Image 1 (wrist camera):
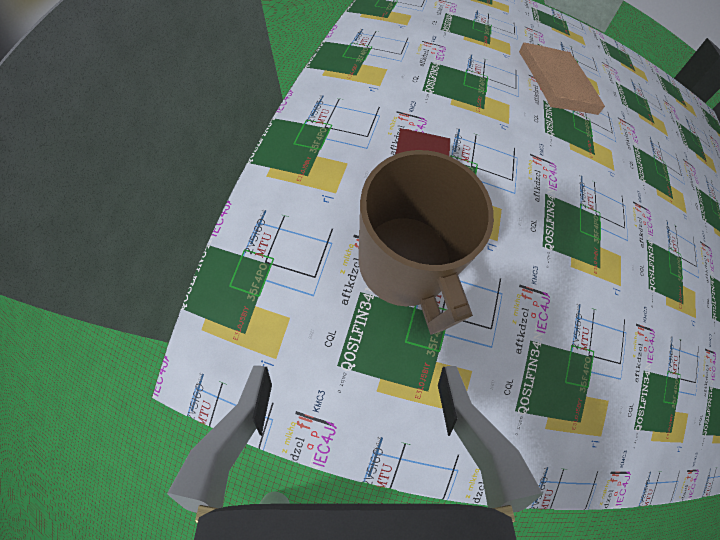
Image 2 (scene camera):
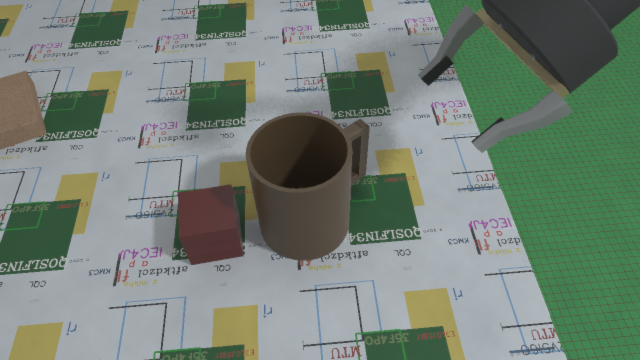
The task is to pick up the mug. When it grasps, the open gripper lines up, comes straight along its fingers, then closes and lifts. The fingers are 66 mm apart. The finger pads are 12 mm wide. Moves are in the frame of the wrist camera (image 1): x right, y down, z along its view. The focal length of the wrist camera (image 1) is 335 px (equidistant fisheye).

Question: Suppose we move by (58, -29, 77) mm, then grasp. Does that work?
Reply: Yes.

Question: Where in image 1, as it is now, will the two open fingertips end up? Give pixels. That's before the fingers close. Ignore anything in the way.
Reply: (397, 290) and (499, 289)
